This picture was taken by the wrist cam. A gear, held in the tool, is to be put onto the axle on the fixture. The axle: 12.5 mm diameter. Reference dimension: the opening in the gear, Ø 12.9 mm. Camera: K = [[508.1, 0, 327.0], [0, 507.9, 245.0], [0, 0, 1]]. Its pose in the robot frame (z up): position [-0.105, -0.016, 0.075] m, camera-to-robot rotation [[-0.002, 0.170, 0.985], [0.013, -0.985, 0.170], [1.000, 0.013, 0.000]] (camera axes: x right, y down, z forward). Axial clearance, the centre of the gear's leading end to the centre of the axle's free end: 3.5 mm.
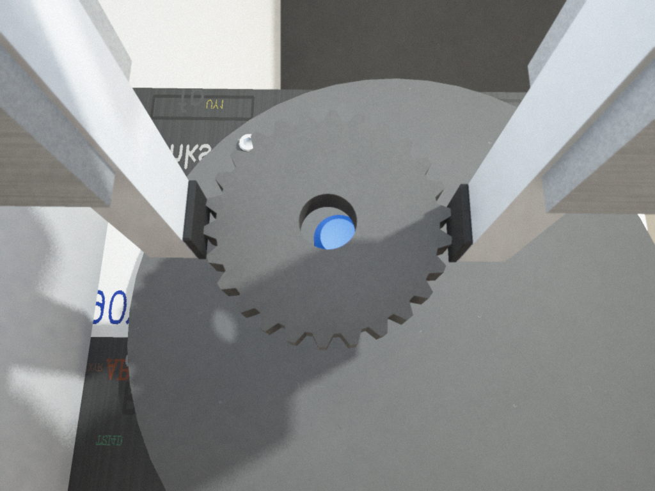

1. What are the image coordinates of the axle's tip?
(339, 236)
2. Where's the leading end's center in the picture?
(327, 232)
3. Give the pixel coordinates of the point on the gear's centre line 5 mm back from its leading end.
(327, 226)
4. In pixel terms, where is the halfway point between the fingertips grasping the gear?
(327, 233)
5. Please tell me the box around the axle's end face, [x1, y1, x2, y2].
[320, 218, 357, 254]
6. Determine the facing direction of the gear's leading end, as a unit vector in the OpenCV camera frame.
[0.00, 0.26, 0.96]
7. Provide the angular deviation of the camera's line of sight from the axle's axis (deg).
19 deg
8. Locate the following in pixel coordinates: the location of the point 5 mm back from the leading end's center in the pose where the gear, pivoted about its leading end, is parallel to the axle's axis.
(327, 225)
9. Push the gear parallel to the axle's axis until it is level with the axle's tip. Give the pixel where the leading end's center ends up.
(327, 237)
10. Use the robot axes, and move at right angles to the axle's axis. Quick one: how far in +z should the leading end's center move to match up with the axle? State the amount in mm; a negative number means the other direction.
3
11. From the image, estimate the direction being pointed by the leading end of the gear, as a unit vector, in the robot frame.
[1.00, -0.10, 0.00]
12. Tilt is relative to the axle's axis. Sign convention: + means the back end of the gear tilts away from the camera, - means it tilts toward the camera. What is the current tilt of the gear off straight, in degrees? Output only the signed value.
-2
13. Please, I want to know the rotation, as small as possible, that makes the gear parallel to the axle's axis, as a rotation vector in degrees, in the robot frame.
[0, 0, -2]
